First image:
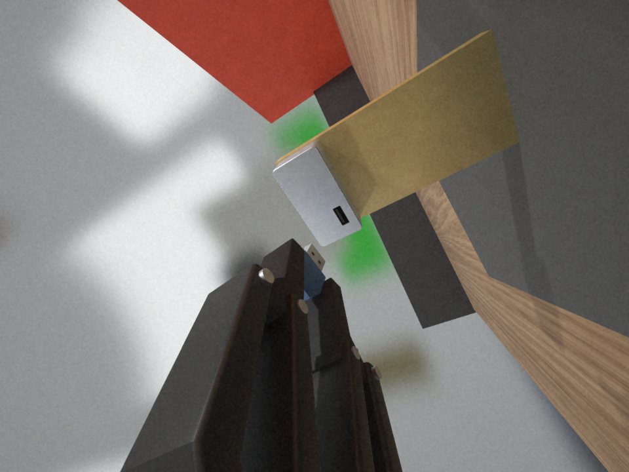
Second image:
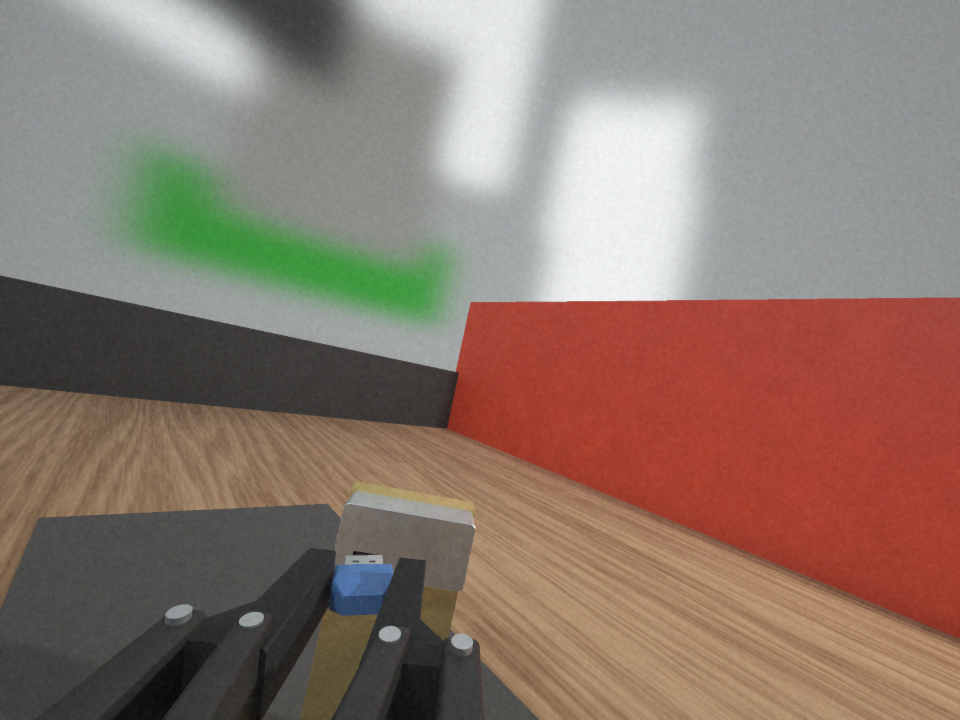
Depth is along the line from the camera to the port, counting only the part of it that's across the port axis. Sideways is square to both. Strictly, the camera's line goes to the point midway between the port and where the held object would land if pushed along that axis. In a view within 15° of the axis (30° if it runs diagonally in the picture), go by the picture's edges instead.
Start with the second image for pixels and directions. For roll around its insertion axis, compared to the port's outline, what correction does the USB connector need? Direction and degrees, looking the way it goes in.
Clockwise 6°
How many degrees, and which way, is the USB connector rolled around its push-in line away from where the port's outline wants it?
6° counterclockwise.
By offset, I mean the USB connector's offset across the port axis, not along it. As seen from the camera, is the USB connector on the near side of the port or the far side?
near
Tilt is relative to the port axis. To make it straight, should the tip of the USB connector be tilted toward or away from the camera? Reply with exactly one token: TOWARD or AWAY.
TOWARD
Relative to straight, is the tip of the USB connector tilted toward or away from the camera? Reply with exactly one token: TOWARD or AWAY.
AWAY
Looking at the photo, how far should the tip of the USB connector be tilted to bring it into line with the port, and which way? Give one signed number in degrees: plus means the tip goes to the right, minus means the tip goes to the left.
7°
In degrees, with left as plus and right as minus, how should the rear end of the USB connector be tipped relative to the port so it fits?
+7°
